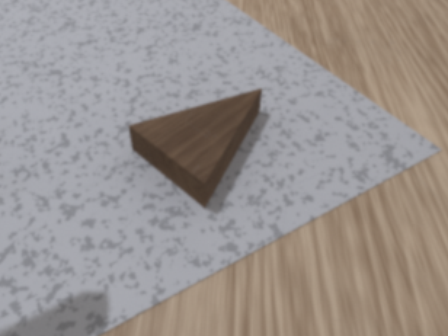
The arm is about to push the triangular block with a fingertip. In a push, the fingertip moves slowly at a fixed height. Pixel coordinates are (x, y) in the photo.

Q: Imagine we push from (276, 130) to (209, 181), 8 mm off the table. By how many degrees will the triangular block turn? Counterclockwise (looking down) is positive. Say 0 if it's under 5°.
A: -11
